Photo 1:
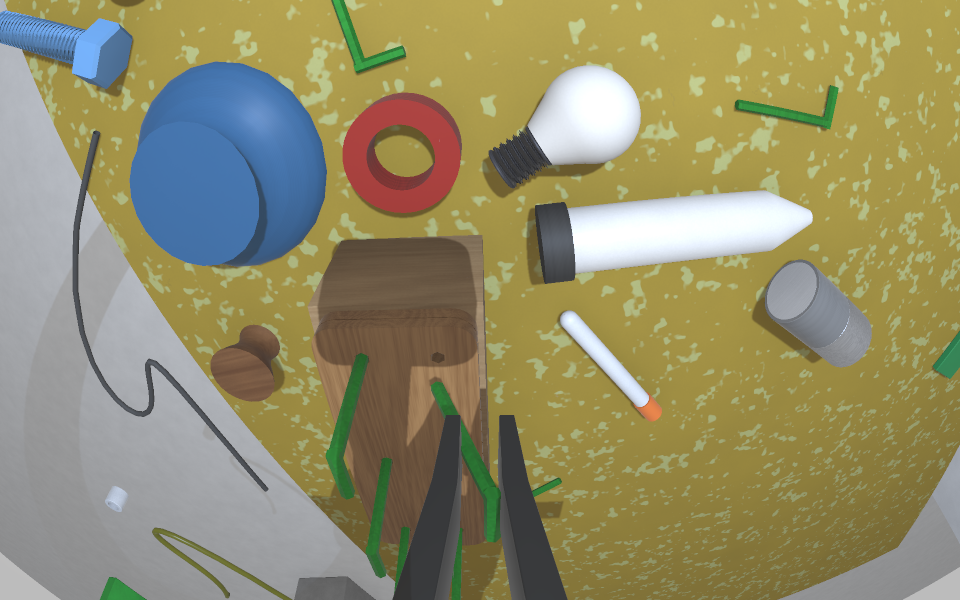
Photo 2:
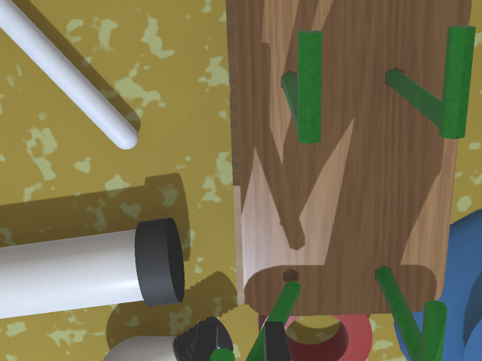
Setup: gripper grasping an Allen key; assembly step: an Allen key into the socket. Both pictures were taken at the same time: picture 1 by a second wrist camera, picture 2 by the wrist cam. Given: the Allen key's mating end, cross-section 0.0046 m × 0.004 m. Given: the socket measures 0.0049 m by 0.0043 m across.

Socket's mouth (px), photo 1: (437, 358)
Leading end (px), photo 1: (436, 386)
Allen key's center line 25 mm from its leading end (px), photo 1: (461, 437)
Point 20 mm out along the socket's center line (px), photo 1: (433, 400)
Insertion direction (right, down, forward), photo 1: [0.00, -0.55, 0.84]
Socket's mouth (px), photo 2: (291, 276)
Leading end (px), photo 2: (293, 287)
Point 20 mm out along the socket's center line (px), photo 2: (297, 316)
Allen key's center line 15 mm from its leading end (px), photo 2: (276, 321)
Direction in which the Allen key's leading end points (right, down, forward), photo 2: [0.35, -0.40, 0.85]
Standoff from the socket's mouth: 10.6 mm
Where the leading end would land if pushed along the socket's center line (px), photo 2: (290, 267)
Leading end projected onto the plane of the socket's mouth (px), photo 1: (438, 365)
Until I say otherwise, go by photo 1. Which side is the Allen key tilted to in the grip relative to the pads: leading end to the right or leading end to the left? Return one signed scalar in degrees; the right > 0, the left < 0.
-20
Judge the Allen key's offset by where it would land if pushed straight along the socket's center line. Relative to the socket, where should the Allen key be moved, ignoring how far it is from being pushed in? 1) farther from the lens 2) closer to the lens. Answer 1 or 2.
2
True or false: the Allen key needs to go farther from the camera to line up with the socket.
False
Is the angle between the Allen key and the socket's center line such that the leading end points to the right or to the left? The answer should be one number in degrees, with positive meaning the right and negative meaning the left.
-20
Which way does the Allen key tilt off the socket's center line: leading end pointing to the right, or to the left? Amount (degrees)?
20 degrees left
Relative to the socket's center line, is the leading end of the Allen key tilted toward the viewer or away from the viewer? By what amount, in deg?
7 degrees away
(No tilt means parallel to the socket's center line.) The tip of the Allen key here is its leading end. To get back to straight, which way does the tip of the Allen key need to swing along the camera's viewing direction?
Toward the camera
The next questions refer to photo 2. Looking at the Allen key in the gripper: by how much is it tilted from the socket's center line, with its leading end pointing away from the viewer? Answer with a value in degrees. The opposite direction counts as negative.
-1
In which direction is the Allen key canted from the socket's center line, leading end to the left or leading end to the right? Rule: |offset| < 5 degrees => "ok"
Right
